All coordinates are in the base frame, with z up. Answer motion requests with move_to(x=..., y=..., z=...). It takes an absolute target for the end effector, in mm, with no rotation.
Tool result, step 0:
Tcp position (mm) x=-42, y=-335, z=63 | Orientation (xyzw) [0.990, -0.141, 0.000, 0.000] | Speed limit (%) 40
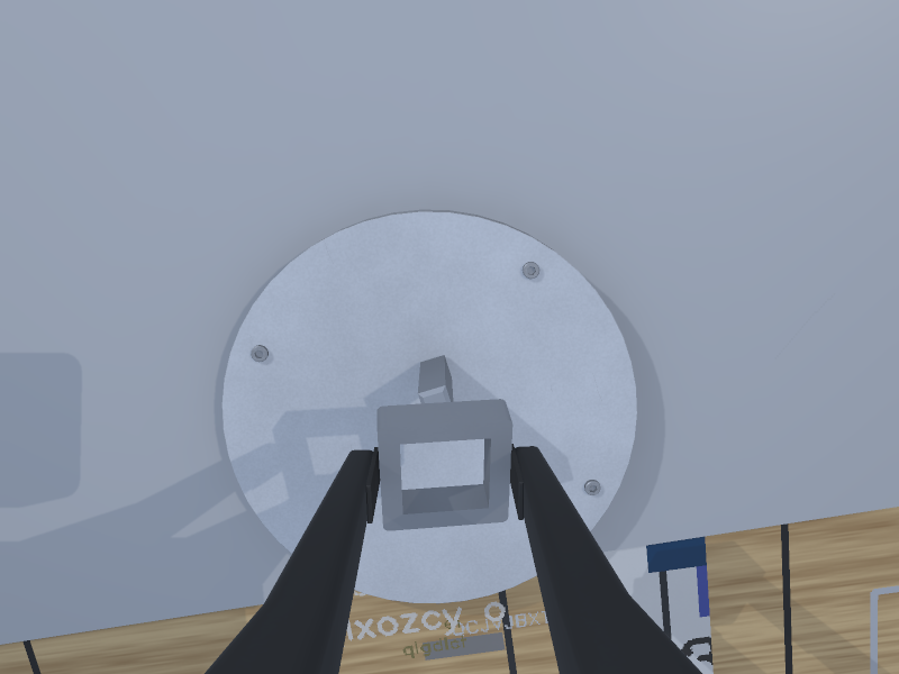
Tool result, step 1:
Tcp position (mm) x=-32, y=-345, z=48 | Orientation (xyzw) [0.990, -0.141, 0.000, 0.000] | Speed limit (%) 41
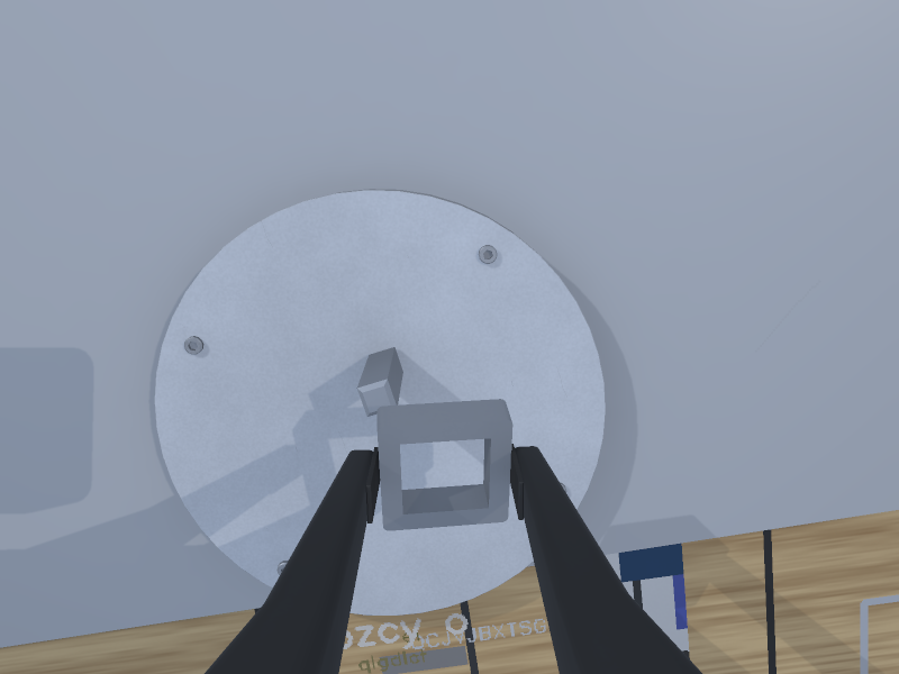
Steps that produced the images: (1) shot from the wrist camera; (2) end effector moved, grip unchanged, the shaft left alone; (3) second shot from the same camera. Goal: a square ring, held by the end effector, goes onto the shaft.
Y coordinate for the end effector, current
-345
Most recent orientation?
[0.990, -0.141, 0.000, 0.000]
